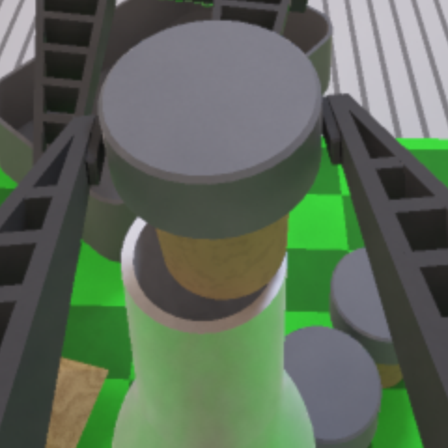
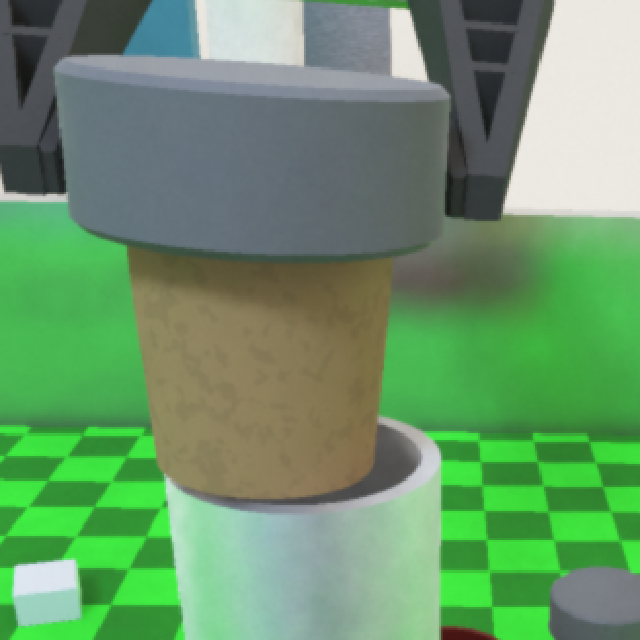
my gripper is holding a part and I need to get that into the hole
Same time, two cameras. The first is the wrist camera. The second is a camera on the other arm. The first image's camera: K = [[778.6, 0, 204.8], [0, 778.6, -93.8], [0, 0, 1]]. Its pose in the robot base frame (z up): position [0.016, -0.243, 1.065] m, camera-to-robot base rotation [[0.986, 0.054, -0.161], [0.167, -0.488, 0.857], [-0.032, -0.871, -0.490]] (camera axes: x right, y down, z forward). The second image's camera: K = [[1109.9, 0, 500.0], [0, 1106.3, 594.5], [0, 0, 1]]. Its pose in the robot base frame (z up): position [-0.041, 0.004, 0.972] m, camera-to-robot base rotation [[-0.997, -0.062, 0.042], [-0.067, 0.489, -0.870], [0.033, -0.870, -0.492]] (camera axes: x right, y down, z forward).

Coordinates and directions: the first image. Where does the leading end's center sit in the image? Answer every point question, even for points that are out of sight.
(224, 240)

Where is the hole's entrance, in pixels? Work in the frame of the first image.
(203, 253)

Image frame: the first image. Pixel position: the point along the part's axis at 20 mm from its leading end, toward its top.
(218, 179)

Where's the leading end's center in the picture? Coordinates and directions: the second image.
(267, 457)

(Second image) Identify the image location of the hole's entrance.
(304, 456)

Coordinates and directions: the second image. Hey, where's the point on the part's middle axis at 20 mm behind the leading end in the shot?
(264, 304)

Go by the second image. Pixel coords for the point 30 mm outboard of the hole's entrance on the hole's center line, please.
(291, 225)

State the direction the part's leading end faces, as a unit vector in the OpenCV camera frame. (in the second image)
[-0.08, 0.88, 0.46]

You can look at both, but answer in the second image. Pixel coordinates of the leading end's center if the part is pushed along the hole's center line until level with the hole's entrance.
(267, 464)

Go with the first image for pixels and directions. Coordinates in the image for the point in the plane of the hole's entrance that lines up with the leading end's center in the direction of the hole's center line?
(224, 243)

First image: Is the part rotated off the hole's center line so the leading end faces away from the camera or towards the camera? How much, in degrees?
2° away

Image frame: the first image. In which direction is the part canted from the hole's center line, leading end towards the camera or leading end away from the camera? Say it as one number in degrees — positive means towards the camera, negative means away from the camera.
-2

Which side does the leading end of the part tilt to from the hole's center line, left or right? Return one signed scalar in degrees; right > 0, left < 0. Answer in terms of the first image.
3

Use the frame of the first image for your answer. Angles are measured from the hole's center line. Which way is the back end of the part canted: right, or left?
It's canted left.

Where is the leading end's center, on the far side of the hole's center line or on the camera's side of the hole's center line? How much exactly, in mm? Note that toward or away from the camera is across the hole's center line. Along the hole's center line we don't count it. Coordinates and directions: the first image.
2.5 mm to the far side

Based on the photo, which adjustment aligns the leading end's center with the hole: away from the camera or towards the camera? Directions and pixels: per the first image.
Towards
